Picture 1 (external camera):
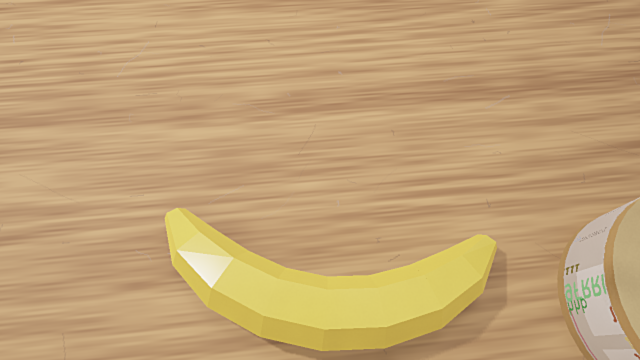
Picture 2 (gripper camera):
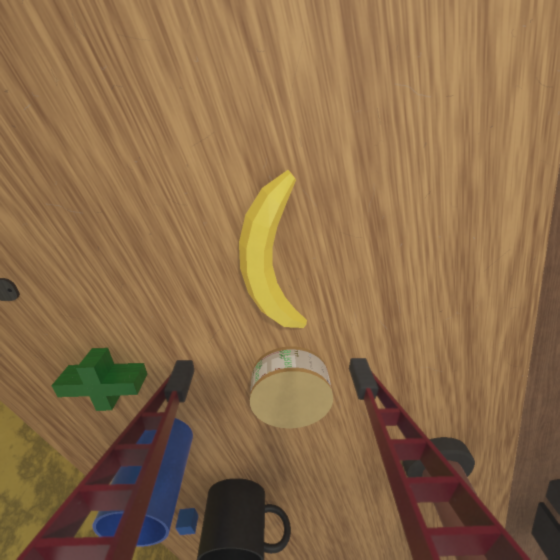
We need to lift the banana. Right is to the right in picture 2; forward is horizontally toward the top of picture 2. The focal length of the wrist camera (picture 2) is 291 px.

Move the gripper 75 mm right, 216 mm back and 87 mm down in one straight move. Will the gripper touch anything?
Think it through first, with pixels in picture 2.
Path of the gripper's tip: (272, 364) to (344, 452)
Height above the table: 139 mm to 52 mm
Nothing is in the way.
Answer: No.

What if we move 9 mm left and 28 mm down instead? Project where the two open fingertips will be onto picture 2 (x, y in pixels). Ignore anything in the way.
(188, 327) and (319, 326)

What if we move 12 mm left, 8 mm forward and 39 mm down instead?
(186, 302) and (312, 301)

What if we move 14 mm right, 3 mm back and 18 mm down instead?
(231, 344) and (367, 342)

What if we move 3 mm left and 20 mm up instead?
(174, 403) and (353, 400)

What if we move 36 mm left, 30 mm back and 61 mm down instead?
(167, 332) and (270, 331)

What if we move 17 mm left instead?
(155, 366) and (311, 364)

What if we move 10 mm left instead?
(172, 365) and (328, 363)

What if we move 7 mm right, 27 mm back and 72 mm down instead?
(233, 318) and (331, 317)
